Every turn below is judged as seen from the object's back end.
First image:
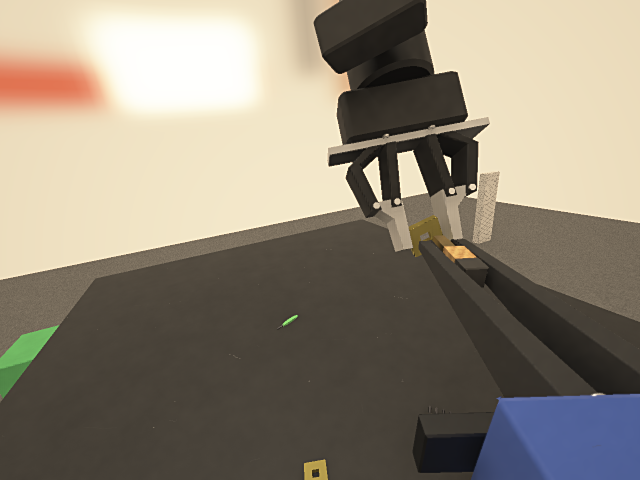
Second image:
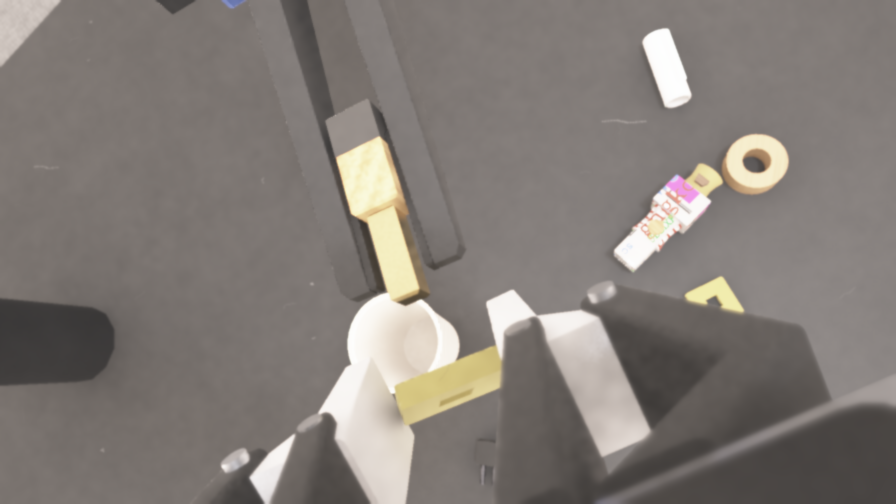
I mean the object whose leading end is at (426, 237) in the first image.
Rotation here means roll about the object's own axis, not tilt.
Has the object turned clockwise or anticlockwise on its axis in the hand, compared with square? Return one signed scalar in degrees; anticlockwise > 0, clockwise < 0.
-17
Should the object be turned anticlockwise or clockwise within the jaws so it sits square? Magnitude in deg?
Anticlockwise, 17 degrees
